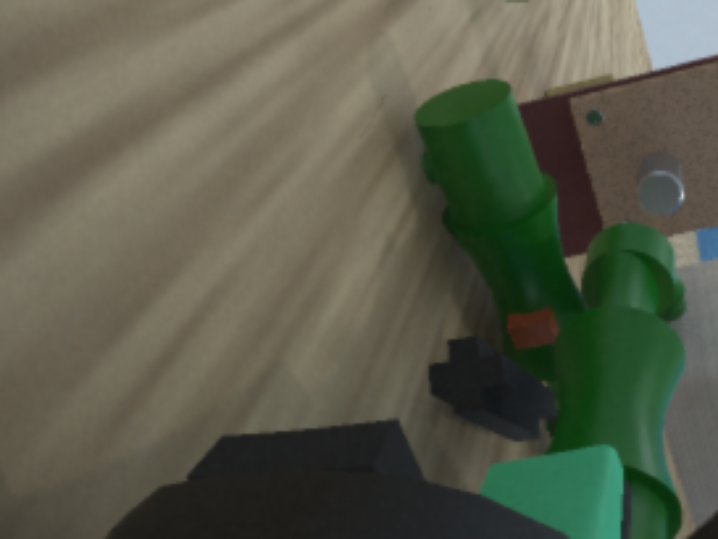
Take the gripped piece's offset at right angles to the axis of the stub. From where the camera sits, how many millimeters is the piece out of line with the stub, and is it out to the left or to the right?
5.6 mm, to the left

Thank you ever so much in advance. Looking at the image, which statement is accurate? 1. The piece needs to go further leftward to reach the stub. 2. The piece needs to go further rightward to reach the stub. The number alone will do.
2

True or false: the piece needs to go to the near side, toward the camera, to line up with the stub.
True

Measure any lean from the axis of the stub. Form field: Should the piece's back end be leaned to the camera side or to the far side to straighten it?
The back end should be leaned 11° to the camera side.
